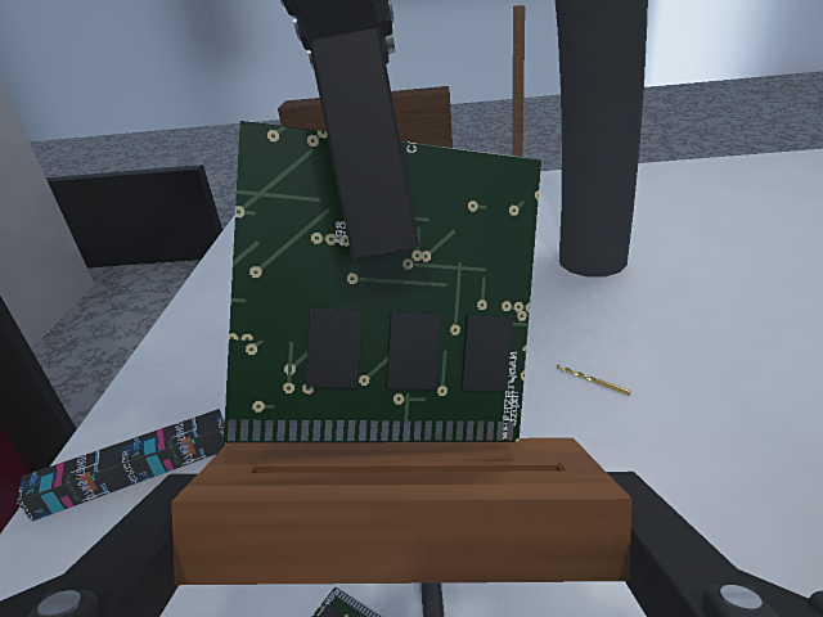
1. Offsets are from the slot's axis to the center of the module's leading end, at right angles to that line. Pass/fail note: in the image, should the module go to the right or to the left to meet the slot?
To the right
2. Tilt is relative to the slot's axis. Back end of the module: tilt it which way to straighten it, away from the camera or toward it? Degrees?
Toward the camera, 2°
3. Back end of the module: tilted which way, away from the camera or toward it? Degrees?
Away from the camera, 2°
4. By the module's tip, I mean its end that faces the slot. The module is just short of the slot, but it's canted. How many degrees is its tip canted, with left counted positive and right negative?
+4°
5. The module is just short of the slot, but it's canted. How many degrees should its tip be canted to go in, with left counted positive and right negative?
-4°
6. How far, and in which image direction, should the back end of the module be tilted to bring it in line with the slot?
4° to the left
